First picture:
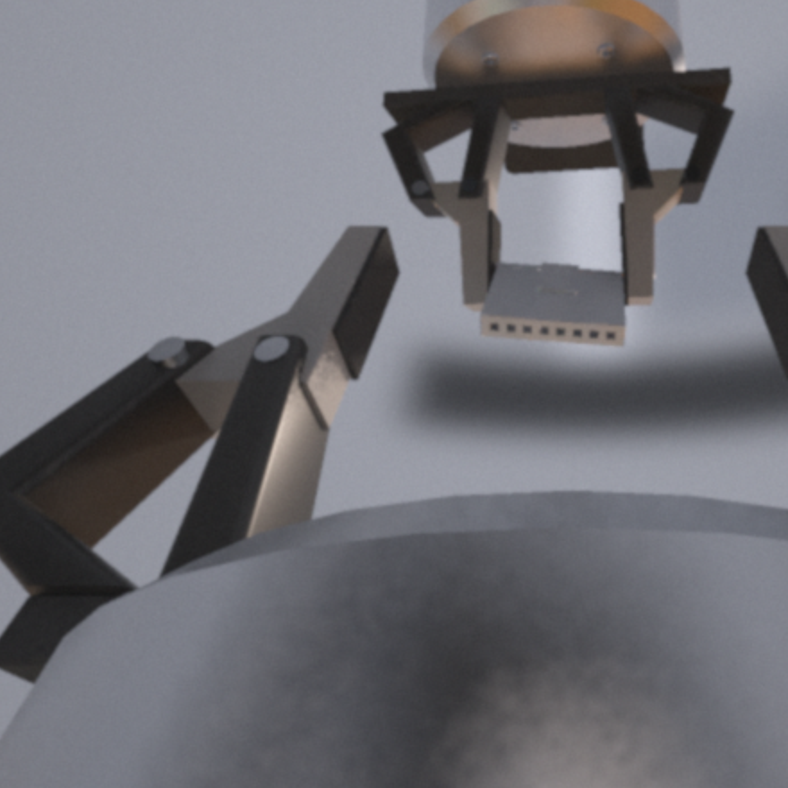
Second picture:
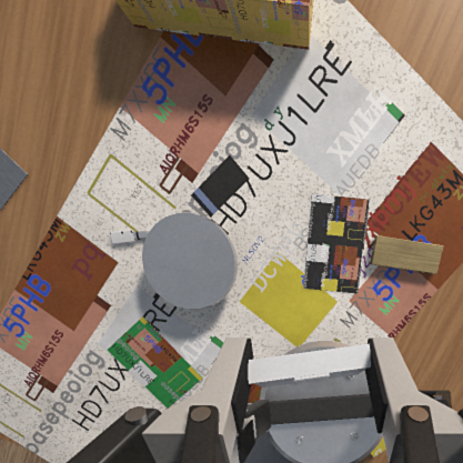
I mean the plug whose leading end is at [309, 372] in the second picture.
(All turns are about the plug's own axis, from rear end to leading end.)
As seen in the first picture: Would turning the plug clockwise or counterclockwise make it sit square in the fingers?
Counterclockwise
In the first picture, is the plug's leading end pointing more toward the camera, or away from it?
Toward
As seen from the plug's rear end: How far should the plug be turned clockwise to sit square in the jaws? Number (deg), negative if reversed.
8
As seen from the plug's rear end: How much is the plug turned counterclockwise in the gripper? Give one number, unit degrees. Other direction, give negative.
8
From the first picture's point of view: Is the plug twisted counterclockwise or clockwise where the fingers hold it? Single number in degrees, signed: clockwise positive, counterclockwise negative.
8
